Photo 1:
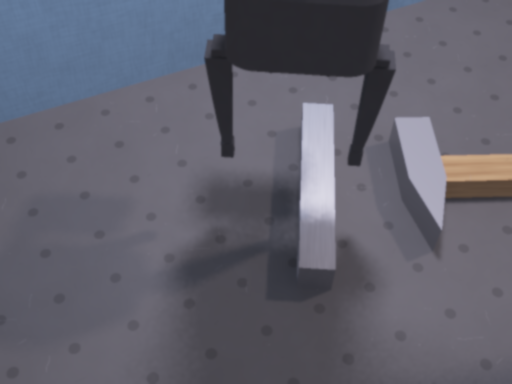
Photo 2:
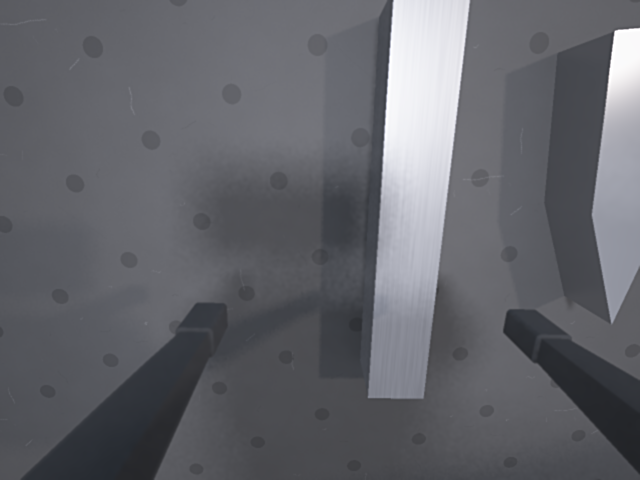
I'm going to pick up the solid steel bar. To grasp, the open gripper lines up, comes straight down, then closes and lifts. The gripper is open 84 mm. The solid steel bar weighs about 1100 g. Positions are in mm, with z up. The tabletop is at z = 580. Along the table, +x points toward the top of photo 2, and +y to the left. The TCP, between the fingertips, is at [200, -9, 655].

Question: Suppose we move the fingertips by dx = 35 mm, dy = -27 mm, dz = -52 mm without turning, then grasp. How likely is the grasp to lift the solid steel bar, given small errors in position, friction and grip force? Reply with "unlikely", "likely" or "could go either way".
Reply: could go either way

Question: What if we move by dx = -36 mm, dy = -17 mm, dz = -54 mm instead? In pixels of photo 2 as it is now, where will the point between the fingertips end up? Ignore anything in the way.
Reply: [382, 330]

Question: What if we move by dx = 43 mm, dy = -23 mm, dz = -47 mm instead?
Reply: [410, 165]
